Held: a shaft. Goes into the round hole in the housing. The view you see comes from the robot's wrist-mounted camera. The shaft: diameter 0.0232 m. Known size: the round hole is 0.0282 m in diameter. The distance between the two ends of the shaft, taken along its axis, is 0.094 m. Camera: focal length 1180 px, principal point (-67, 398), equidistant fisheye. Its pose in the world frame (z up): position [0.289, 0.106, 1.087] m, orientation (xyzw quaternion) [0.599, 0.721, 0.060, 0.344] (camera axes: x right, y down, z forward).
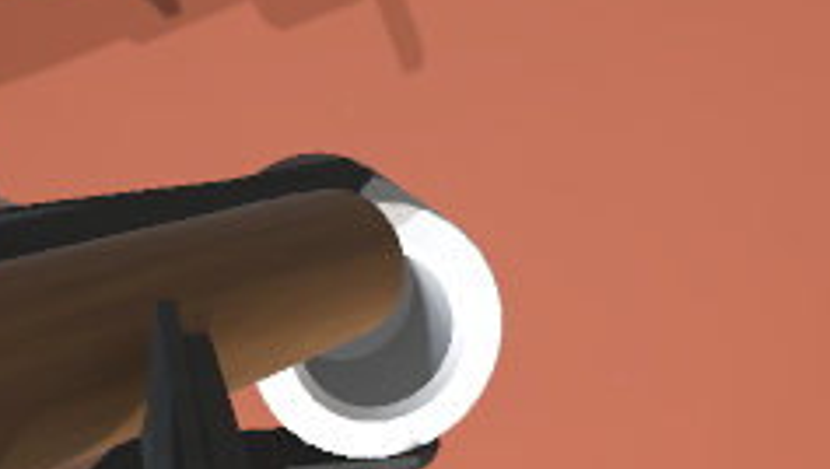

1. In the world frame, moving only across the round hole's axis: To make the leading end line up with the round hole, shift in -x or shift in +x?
+x

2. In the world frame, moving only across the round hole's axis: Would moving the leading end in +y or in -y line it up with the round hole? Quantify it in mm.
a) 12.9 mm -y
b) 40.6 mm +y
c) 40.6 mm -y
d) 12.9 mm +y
d

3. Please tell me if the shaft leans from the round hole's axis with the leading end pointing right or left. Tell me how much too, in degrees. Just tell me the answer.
Right, 39°

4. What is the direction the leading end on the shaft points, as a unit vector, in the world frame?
[0.14, 0.37, -0.92]

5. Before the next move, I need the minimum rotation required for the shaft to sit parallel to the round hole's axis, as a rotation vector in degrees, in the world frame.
[-38, -6, -8]

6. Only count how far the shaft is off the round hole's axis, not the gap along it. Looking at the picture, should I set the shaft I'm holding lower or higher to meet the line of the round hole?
lower

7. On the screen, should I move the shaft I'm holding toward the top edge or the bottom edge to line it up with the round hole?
bottom

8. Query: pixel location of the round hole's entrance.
(379, 333)

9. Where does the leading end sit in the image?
(340, 262)

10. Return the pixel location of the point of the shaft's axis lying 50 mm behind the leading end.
(154, 323)

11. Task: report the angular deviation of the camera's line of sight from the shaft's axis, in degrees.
28°

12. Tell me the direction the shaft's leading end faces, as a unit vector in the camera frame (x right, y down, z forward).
[0.72, -0.24, 0.65]

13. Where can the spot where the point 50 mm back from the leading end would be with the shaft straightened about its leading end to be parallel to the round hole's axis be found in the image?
(429, 362)

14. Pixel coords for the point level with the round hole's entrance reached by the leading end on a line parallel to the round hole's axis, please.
(323, 243)
